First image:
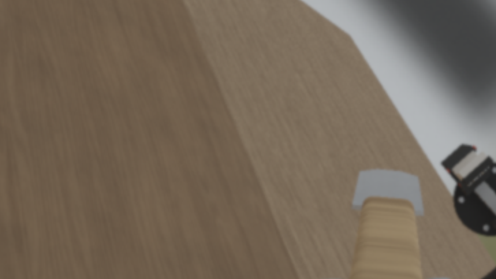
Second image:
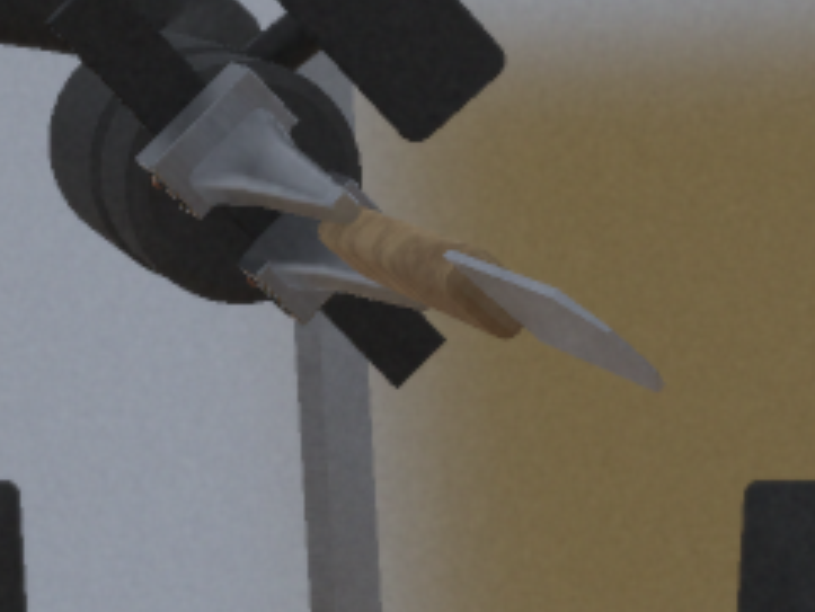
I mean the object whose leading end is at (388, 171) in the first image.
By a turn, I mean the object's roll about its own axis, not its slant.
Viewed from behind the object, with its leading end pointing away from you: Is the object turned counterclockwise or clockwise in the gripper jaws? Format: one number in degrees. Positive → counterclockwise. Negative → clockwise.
-6
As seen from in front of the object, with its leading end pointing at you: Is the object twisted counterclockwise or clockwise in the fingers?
Counterclockwise
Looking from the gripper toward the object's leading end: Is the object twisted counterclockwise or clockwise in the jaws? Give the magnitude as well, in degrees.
Clockwise, 6 degrees
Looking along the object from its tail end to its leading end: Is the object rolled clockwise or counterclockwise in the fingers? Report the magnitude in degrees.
Clockwise, 6 degrees
